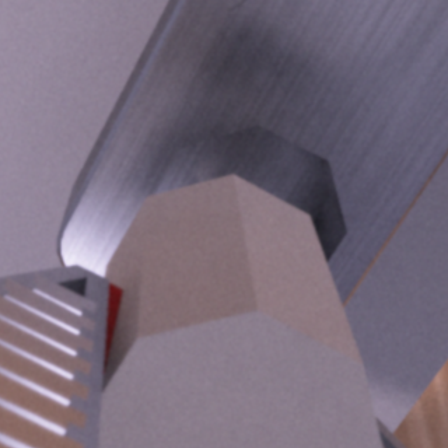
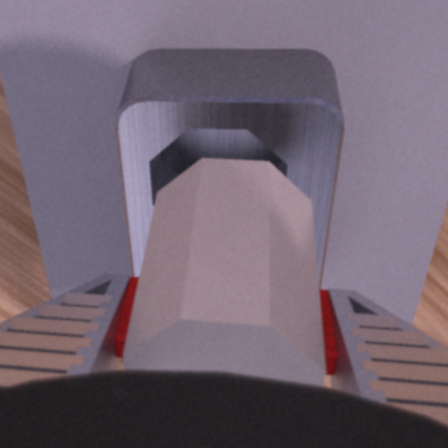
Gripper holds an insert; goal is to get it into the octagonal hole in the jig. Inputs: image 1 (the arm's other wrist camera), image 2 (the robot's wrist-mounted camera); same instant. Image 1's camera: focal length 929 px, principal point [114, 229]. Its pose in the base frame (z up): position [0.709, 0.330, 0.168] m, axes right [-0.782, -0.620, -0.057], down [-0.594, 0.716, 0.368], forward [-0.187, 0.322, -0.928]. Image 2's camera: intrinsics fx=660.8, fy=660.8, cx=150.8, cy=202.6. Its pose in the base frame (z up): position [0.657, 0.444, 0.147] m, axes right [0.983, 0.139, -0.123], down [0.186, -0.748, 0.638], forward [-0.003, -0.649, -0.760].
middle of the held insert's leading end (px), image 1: [216, 278]
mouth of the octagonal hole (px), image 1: [245, 223]
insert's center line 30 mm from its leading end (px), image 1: [229, 409]
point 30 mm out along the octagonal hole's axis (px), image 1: [264, 317]
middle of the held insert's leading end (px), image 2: [232, 221]
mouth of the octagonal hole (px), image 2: [217, 185]
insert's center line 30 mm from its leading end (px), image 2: [223, 353]
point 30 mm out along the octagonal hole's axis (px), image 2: [208, 295]
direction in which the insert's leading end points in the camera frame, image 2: [0.14, -0.62, 0.77]
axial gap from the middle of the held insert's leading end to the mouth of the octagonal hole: 15.1 mm
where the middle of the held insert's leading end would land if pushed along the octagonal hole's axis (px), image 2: [234, 170]
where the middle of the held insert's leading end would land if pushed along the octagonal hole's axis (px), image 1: [212, 235]
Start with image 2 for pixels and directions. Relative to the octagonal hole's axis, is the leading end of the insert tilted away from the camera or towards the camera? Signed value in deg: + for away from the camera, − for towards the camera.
+1.2
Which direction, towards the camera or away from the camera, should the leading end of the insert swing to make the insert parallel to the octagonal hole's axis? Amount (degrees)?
towards, 1.2°
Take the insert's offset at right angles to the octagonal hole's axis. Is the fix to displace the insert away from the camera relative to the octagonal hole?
Yes
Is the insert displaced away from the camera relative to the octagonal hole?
No
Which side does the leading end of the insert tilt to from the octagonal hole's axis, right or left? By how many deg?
right, 0.7°
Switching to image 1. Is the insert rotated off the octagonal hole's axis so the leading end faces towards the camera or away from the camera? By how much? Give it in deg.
towards, 1.4°
